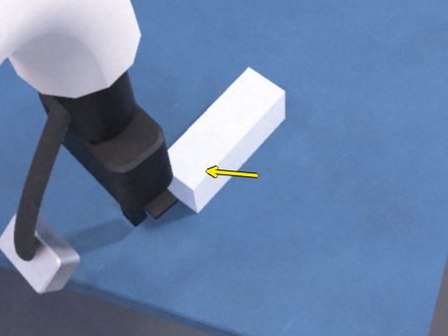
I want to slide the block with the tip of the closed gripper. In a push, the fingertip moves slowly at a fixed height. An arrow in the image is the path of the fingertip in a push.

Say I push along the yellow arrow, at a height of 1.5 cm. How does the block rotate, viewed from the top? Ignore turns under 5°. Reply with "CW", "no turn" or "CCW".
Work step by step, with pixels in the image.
The push goes from (256, 175) to (208, 171).
In the image, it goes mostly left.
The center of mass is at (223, 139). Projected to the push's height, it's at (224, 143).
The push's line passes below the center of mass.
Pushing left, below the center of mass, turns it clockwise.
Answer: CW
